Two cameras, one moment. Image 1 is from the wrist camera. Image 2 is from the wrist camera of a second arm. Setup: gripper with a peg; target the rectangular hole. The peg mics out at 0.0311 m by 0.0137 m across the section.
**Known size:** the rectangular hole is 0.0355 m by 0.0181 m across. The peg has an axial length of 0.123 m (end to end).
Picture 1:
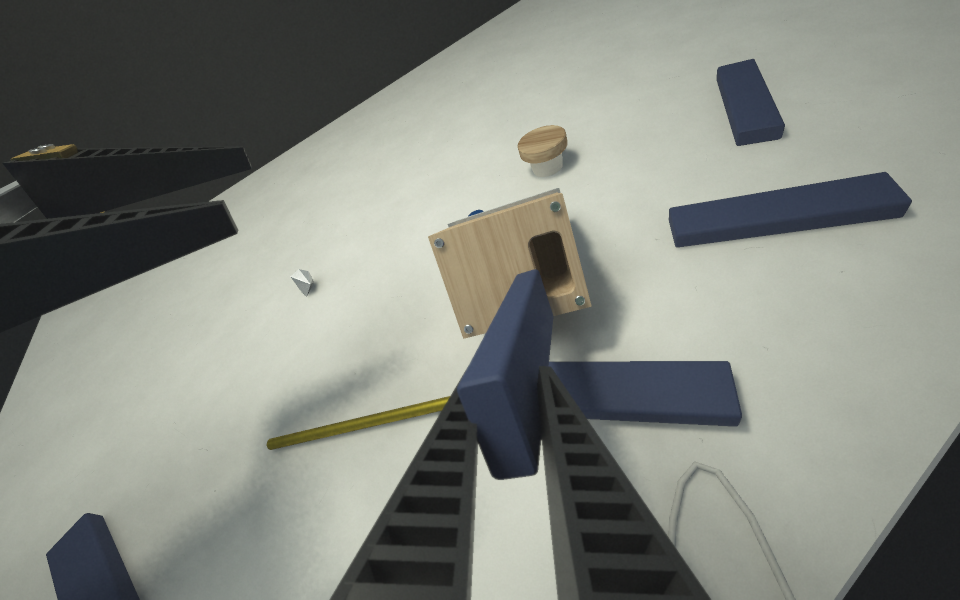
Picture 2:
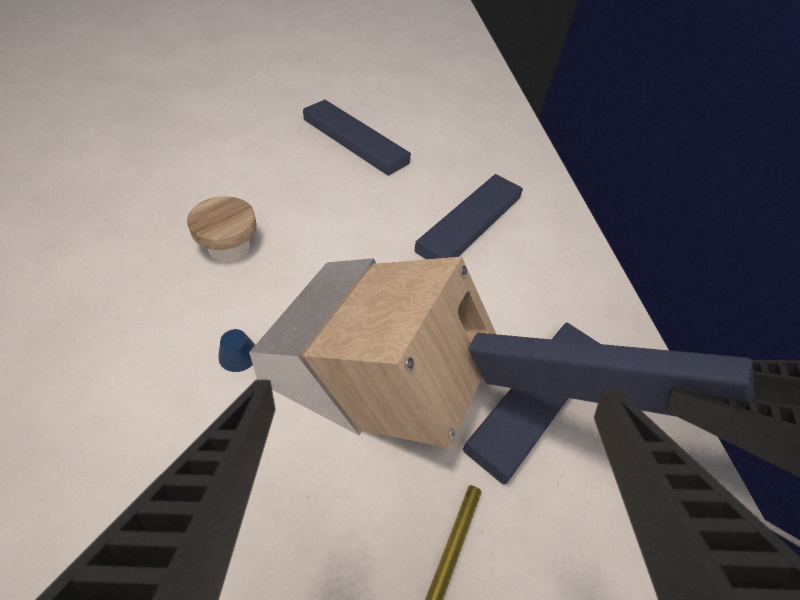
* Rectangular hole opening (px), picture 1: (551, 265)
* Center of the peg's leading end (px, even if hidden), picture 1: (534, 296)
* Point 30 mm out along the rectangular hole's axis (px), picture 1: (554, 277)
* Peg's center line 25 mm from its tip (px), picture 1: (530, 311)
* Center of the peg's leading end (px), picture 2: (481, 358)
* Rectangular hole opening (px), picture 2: (474, 323)
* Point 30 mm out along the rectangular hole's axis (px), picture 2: (524, 324)
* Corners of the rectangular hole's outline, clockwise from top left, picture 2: (469, 289), (489, 334), (479, 356), (457, 311)
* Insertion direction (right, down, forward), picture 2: [-0.79, 0.01, 0.61]
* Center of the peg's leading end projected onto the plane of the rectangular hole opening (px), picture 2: (473, 358)
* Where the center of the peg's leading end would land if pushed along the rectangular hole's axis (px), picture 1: (534, 294)
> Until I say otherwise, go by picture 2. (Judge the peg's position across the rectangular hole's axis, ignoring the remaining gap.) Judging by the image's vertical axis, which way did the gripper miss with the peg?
Down
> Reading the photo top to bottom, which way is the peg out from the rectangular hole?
Toward the bottom
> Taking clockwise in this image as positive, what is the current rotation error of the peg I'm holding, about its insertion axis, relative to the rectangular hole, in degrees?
-2.0°
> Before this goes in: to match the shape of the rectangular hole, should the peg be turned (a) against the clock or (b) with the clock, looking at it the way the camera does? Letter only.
b
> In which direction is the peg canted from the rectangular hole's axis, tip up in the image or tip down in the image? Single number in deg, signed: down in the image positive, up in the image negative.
-3.2
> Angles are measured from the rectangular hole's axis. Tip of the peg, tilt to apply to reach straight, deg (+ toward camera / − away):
2.9°
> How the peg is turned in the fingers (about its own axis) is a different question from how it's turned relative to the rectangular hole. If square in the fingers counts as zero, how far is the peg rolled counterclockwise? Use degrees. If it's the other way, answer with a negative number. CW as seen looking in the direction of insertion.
20.7
